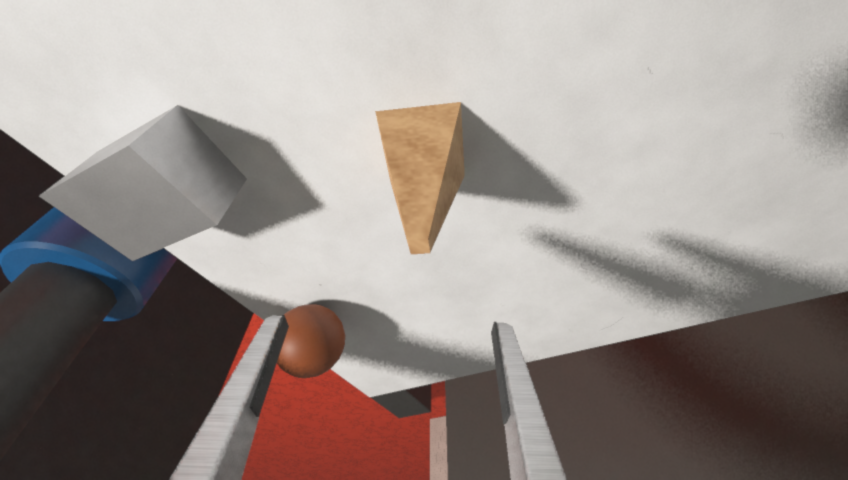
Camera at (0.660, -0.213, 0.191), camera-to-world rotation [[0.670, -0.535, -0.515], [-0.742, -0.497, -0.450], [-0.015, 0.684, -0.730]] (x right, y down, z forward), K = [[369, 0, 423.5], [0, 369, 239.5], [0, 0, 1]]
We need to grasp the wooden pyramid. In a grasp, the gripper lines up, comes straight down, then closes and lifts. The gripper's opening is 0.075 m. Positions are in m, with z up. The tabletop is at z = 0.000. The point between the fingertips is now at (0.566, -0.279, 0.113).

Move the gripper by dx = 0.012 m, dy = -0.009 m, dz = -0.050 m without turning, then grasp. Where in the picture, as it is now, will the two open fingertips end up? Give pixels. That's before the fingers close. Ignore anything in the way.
(348, 224) and (511, 229)

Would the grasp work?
Yes
